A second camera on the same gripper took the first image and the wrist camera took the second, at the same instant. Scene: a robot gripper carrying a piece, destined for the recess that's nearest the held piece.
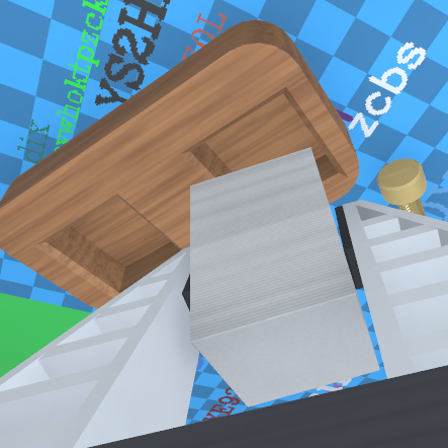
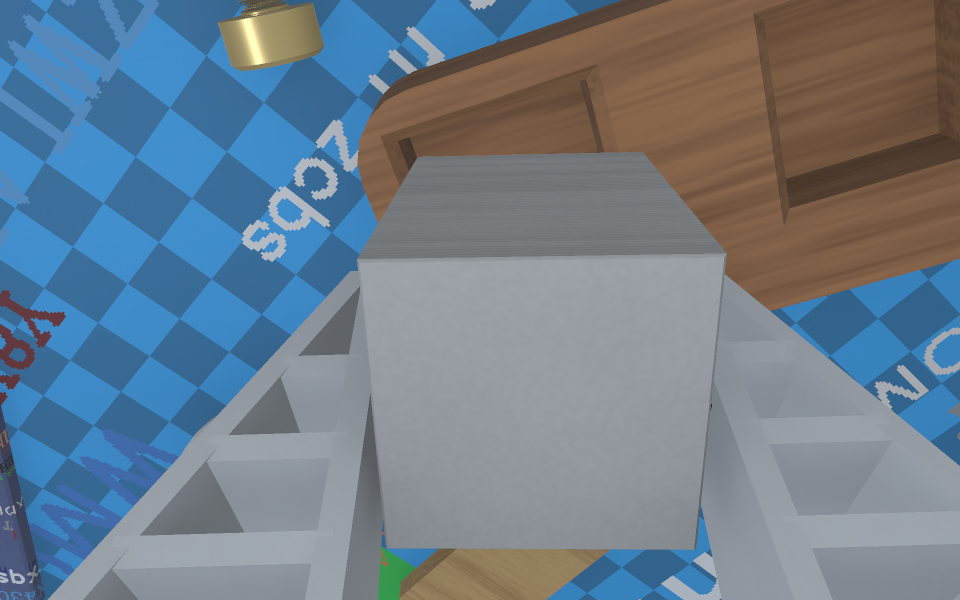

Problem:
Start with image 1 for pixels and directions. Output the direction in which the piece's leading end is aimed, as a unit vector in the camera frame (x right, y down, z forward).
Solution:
[-0.16, -0.69, 0.71]
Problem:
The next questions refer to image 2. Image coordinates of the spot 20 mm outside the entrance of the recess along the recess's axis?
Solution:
[527, 251]
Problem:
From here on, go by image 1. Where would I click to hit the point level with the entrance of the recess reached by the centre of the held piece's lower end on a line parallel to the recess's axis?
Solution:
[265, 163]
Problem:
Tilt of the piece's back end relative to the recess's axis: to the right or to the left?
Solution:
Right
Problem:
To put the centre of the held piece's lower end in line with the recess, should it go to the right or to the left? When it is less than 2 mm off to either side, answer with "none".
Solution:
none
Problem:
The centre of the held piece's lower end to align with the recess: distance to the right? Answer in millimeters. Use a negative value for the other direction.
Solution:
0.6
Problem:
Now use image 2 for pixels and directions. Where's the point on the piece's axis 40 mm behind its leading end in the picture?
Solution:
[538, 404]
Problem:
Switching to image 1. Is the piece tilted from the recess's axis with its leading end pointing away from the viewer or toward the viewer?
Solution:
Toward
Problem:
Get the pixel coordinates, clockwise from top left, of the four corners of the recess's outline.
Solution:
[189, 155], [283, 96], [339, 176], [254, 223]
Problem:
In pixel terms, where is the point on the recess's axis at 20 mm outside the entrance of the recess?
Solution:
[271, 210]
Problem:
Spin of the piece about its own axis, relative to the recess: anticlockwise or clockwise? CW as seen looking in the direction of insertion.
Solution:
Clockwise
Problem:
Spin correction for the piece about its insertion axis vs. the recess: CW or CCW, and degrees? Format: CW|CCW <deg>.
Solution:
CCW 16
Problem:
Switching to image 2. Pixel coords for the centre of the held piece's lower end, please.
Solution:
[529, 259]
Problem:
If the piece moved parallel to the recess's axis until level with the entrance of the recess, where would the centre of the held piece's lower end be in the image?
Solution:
[521, 210]
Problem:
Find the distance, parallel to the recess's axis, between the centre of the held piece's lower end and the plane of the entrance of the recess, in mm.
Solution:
20.6 mm
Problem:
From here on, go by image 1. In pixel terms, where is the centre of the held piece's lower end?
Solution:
[268, 209]
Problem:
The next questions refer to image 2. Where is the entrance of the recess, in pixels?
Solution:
[519, 204]
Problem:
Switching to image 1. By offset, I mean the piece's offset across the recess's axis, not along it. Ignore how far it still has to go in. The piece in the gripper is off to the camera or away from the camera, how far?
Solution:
To the camera, 1.0 mm.
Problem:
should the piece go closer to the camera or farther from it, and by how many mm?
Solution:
farther from the camera, 1.0 mm
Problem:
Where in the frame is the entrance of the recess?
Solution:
[267, 166]
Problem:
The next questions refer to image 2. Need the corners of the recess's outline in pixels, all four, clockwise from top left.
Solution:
[396, 144], [587, 81], [632, 259], [459, 310]
